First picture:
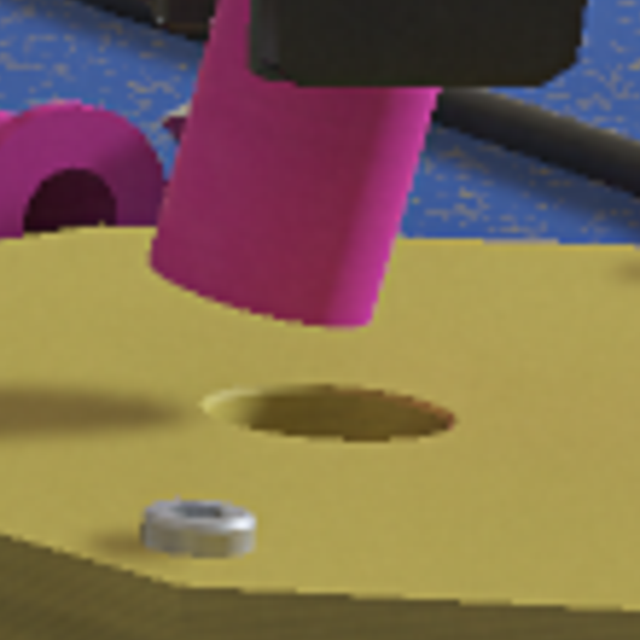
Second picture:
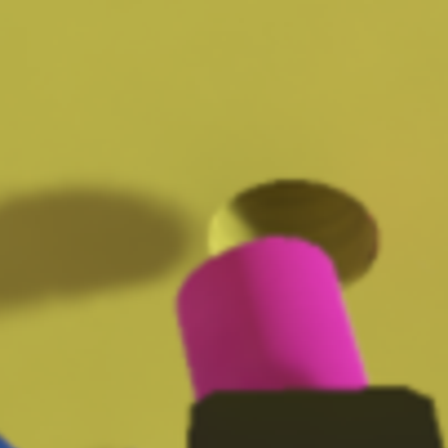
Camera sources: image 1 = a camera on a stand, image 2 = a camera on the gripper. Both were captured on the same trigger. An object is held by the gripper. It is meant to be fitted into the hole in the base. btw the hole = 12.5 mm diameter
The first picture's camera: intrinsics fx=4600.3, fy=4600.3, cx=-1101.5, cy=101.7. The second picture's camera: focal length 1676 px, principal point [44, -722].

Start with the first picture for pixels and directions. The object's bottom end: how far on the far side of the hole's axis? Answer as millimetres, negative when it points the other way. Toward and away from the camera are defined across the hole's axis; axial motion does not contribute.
1.6
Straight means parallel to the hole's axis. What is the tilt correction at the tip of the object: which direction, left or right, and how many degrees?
Right, 12°
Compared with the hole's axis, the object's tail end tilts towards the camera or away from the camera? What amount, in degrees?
1° towards
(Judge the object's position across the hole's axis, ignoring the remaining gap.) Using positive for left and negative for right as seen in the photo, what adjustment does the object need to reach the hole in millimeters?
-3.9 mm
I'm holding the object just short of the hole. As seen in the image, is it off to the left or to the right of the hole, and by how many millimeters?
To the left, 3.9 mm
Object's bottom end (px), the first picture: [258, 289]
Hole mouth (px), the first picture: [328, 411]
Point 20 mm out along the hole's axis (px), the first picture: [347, 46]
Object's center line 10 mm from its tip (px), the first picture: [307, 114]
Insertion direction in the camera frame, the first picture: [0.00, 0.99, 0.17]
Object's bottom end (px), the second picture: [254, 292]
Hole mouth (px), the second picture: [294, 240]
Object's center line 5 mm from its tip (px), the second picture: [272, 361]
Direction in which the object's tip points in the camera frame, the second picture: [-0.15, -0.44, 0.88]
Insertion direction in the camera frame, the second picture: [0.06, -0.39, 0.92]
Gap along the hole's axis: 6.2 mm
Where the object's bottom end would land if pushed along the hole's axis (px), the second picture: [250, 216]
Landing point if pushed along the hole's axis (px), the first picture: [253, 400]
